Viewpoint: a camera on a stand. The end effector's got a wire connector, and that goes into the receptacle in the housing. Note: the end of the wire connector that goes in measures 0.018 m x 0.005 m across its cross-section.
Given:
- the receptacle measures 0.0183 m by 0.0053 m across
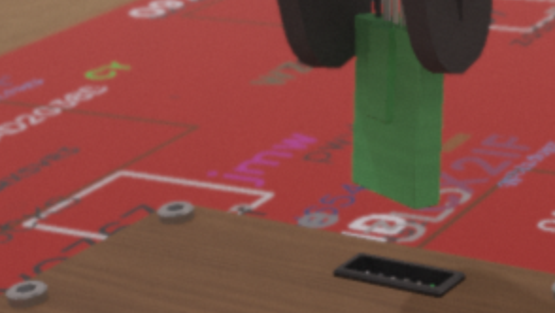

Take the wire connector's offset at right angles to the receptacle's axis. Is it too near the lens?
No
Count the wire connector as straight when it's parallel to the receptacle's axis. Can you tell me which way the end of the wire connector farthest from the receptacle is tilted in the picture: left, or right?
Right
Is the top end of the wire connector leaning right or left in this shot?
Right.
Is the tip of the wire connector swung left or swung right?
It's swung left.
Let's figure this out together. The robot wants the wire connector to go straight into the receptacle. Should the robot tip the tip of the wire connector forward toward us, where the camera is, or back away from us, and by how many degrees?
Back away from us, 6 degrees.
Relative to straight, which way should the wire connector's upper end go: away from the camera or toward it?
Its upper end should go toward the camera.
